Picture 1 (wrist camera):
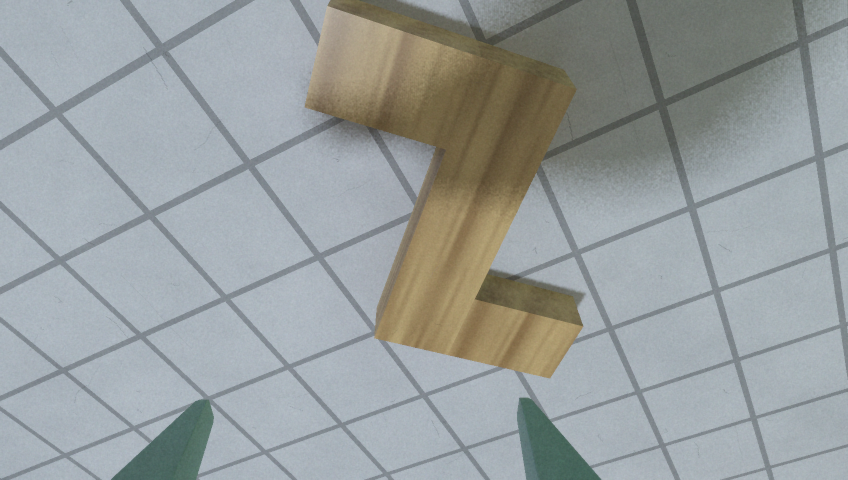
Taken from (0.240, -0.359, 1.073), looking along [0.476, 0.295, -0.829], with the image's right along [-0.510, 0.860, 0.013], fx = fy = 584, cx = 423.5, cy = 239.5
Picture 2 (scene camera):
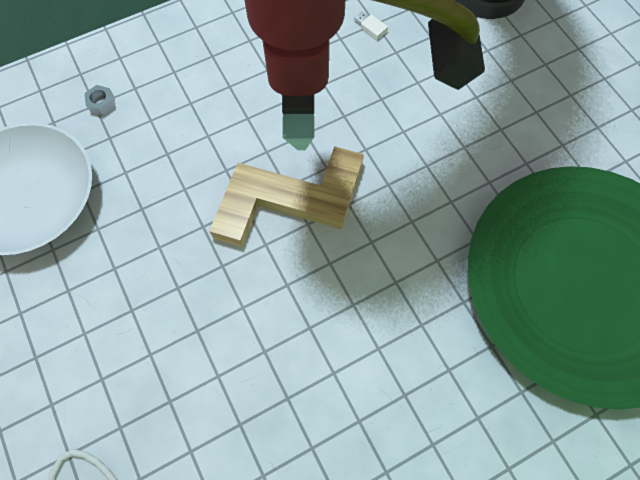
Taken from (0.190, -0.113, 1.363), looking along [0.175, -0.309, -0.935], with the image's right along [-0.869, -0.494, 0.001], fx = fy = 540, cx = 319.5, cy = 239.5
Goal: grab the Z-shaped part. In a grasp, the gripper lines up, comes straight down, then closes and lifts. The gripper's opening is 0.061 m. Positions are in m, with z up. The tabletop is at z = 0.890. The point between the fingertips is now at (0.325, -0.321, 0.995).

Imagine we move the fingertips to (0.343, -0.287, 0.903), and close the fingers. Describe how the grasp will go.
It's held firmly, and lifts cleanly.

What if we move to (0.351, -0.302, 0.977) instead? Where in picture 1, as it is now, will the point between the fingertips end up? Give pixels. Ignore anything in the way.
(387, 434)

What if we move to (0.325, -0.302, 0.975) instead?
(441, 367)
